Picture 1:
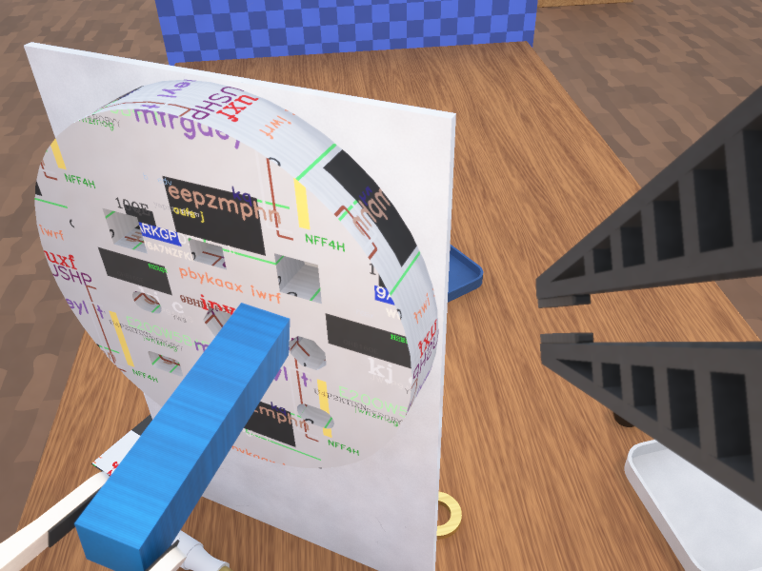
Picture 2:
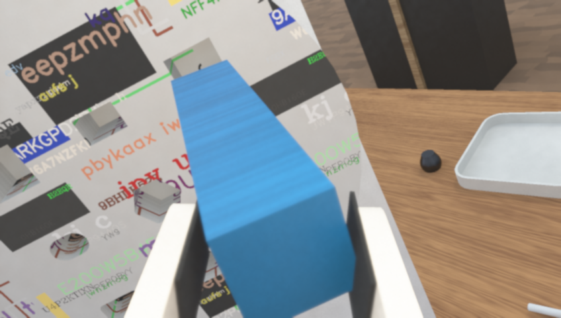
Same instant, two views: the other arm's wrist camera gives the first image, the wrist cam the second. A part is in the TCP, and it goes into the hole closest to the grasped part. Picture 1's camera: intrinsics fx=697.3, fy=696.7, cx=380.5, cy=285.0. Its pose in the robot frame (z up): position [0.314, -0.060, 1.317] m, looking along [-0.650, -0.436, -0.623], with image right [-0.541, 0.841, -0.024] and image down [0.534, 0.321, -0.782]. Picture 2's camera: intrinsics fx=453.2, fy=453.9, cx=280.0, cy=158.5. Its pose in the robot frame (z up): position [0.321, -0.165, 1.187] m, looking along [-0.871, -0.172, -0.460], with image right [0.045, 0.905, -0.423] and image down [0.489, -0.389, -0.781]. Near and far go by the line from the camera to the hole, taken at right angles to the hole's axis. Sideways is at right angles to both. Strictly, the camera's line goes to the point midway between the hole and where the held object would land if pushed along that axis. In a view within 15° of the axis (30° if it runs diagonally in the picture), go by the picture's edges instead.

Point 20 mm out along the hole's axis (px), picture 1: x=272, y=308
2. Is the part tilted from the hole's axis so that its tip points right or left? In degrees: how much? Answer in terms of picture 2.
Left, 6°
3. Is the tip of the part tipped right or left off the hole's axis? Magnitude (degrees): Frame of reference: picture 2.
Left, 6°
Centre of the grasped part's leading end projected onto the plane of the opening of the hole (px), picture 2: x=207, y=74
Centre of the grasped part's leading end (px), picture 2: x=209, y=97
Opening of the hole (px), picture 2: x=199, y=72
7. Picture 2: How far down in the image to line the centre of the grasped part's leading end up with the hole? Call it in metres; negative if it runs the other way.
-0.0010
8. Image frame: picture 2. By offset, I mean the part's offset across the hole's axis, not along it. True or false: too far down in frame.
True
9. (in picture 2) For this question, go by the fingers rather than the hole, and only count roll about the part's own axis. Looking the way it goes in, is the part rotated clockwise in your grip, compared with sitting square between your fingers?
No
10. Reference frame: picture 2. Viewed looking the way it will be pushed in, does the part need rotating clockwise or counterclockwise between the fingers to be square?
clockwise
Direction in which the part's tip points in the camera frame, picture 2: [-0.27, -0.38, 0.88]
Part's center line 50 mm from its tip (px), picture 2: x=236, y=152
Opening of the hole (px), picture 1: x=298, y=278
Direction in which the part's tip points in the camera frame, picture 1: [0.32, -0.60, 0.73]
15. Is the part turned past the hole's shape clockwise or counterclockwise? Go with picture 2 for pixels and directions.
clockwise
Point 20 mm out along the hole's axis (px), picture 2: x=199, y=86
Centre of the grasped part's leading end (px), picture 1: x=265, y=329
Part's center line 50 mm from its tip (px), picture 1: x=196, y=429
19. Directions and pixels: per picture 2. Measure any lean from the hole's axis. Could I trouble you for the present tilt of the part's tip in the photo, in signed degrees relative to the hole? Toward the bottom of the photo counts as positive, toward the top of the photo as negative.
+2°
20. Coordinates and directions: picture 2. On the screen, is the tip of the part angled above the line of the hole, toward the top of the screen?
No
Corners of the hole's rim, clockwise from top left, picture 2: x=162, y=61, x=208, y=37, x=233, y=82, x=189, y=105
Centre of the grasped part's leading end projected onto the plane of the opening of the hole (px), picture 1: x=303, y=284
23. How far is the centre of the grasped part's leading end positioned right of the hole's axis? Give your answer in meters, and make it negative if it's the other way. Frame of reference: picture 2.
0.0031
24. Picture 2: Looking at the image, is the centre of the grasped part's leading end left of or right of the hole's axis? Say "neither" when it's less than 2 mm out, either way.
Right
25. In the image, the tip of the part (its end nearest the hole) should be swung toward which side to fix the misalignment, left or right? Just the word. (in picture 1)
right
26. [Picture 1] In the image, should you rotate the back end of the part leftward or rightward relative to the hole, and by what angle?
Leftward, 5°
